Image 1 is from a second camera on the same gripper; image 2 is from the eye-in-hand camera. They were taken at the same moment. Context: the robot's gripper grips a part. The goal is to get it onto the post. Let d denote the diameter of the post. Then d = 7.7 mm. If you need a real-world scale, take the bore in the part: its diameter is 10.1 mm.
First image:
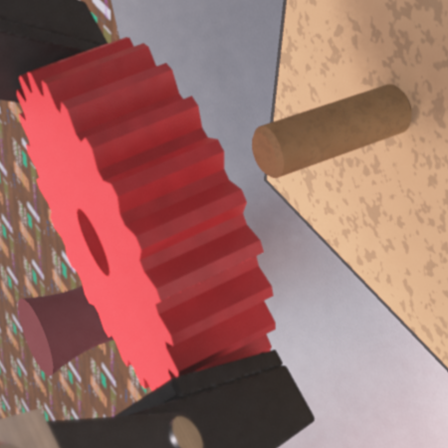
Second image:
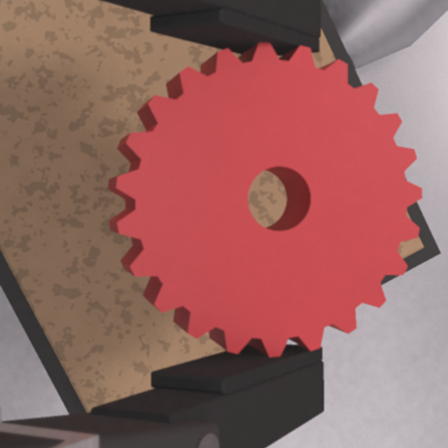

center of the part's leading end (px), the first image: [184, 202]
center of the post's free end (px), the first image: [263, 153]
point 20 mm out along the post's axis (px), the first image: [136, 197]
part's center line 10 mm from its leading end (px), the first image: [120, 230]
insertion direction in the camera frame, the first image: [0.82, -0.30, 0.49]
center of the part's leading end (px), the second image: [257, 199]
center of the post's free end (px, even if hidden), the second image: [211, 200]
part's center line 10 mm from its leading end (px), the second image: [273, 198]
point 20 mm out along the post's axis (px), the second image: [218, 203]
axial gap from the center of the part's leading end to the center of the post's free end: 11 mm
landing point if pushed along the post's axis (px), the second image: [251, 197]
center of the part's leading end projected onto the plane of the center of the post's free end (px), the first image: [249, 179]

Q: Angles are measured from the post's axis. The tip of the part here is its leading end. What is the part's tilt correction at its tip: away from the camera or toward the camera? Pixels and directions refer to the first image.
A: The tip needs 7° away from the camera.

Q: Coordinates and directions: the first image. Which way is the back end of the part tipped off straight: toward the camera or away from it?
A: The back end is tipped away from the camera.

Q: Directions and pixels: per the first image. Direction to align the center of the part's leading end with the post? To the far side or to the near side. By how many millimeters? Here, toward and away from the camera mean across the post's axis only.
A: 7 mm to the near side

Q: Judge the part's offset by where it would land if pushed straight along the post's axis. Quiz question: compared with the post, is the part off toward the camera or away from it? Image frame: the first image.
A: Away from it

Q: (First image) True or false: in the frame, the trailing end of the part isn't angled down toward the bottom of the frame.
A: False

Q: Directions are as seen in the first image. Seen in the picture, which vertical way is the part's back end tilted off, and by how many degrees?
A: Down, 4°

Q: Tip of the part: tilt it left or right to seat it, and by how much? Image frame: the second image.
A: Right by 8°
